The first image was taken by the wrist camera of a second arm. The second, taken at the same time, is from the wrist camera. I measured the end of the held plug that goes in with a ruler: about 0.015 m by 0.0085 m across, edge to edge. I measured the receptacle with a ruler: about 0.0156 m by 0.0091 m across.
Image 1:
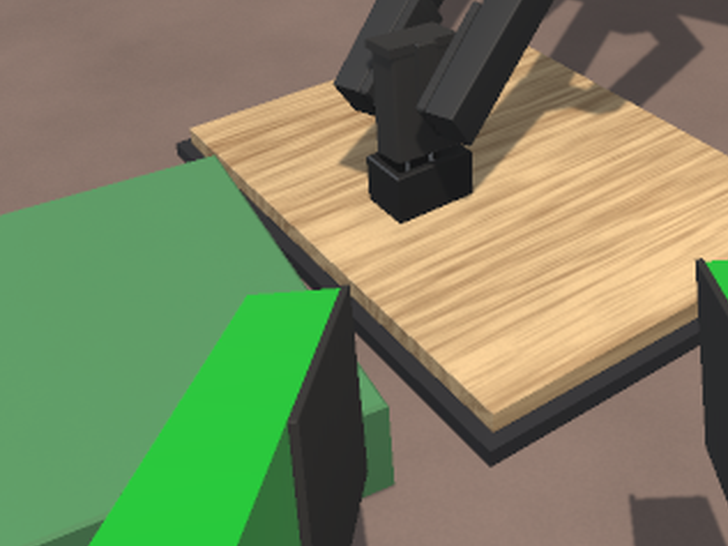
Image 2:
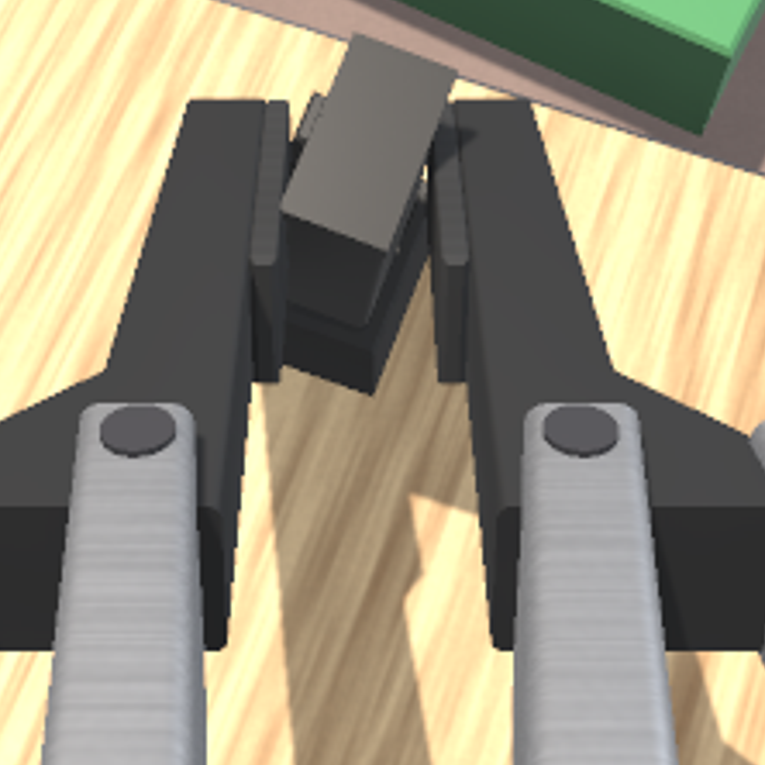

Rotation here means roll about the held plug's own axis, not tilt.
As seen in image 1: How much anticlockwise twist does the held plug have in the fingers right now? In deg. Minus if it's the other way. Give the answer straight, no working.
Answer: -21
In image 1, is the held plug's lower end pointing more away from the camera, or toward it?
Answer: Away
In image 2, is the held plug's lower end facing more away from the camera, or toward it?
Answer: Away
